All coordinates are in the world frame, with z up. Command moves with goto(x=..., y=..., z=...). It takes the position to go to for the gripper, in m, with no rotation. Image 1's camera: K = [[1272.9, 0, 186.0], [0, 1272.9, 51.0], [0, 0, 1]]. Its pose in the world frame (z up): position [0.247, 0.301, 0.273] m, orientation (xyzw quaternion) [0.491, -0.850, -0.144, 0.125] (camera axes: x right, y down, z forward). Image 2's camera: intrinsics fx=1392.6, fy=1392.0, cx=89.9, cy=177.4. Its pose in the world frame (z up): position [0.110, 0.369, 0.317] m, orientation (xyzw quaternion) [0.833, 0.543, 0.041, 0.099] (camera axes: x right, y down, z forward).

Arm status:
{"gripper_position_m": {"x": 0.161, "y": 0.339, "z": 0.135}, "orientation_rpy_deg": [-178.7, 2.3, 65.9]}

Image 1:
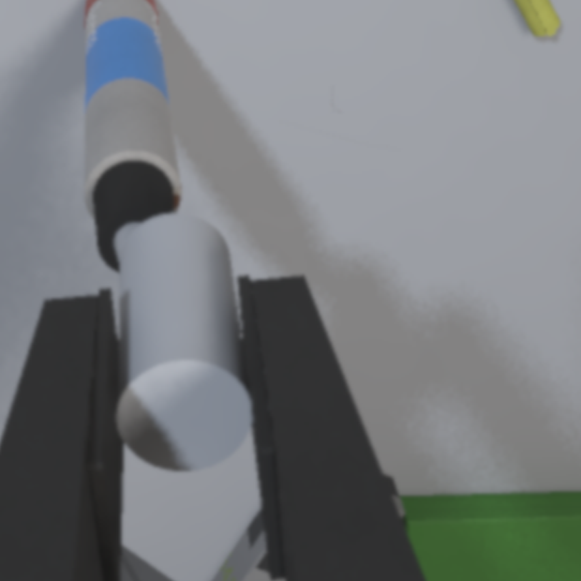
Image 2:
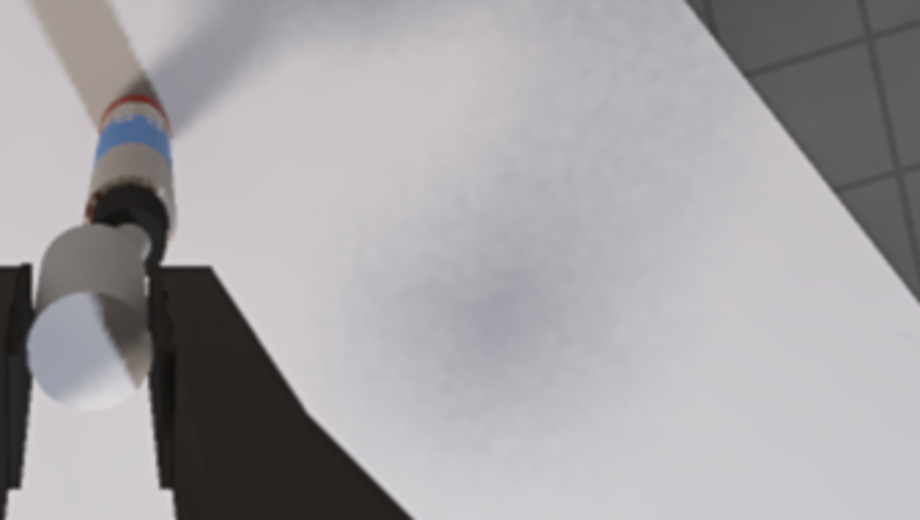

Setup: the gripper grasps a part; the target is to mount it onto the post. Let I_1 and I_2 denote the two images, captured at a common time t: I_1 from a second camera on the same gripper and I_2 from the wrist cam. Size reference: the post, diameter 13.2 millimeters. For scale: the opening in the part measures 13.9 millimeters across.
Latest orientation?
[-178.7, 2.3, 65.9]
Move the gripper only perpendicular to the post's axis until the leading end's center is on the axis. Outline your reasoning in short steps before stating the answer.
Now at {"x": 0.161, "y": 0.339, "z": 0.135}
Move by {"x": 0.000, "y": 0.006, "z": 0.000}
x: 0.161 + 0.000 = 0.161
y: 0.339 + 0.006 = 0.345
z: 0.135 + 0.000 = 0.135
Answer: goto(x=0.161, y=0.345, z=0.135)
